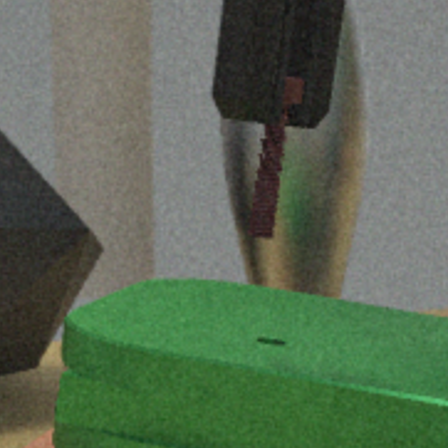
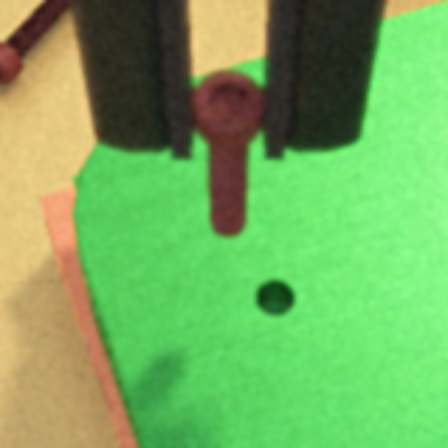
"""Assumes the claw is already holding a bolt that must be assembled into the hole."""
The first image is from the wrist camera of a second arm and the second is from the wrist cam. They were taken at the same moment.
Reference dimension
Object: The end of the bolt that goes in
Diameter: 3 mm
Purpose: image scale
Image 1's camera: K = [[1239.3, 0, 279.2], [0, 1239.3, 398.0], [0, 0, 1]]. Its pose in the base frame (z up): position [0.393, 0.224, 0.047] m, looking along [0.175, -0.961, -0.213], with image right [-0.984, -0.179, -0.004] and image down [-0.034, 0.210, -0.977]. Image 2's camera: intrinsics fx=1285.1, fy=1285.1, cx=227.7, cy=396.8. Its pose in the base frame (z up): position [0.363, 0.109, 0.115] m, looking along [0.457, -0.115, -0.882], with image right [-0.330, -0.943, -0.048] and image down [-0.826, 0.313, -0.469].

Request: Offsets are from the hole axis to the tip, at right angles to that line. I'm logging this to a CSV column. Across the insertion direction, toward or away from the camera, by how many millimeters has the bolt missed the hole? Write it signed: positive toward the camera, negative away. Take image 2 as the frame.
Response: -0.7
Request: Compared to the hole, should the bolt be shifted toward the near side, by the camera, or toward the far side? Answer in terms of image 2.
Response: Toward the near side, 0.7 mm.
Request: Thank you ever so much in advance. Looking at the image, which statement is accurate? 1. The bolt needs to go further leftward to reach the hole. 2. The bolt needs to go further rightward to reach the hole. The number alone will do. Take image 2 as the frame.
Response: 2
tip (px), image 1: (260, 236)
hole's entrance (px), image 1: (271, 341)
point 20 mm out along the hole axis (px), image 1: (296, 160)
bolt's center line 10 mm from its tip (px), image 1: (273, 141)
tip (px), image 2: (228, 222)
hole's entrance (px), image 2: (275, 297)
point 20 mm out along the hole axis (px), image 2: (285, 177)
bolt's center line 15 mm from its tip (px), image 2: (228, 112)
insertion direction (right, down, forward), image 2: [0.00, 0.34, 0.94]
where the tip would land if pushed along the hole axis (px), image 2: (228, 288)
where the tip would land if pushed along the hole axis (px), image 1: (246, 343)
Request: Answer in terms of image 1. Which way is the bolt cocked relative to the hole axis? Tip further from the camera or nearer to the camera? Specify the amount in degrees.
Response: 0°
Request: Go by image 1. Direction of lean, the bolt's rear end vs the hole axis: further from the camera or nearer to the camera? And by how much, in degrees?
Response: 0°
